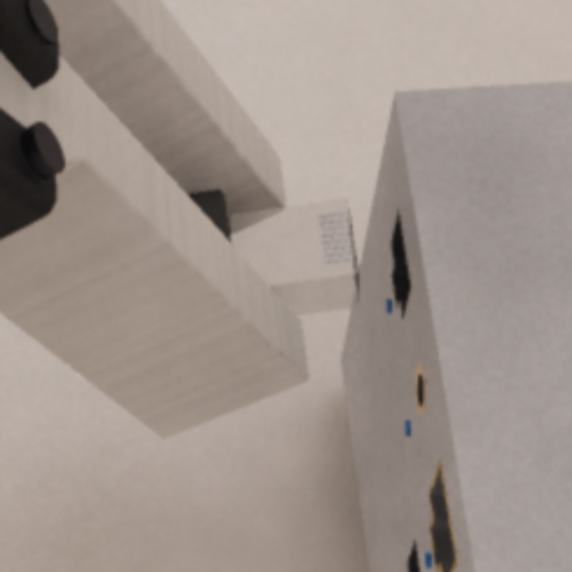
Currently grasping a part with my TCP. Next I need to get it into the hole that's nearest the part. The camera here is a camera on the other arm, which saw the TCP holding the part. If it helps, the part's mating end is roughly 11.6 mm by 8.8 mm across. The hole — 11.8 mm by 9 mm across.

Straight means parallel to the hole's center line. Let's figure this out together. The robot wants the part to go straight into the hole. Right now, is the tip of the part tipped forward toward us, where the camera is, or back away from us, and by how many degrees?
Forward toward us, 6 degrees.
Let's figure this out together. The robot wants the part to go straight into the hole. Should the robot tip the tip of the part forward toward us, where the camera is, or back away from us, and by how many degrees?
Back away from us, 6 degrees.
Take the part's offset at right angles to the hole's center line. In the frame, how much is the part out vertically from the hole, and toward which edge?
1.8 mm, toward the top edge
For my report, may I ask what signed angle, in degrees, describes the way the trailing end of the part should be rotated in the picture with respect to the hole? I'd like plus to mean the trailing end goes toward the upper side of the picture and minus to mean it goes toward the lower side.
+4°
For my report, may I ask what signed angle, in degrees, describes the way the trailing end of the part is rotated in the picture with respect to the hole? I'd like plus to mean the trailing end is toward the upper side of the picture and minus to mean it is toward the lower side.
-4°
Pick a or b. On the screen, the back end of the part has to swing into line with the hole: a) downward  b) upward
b
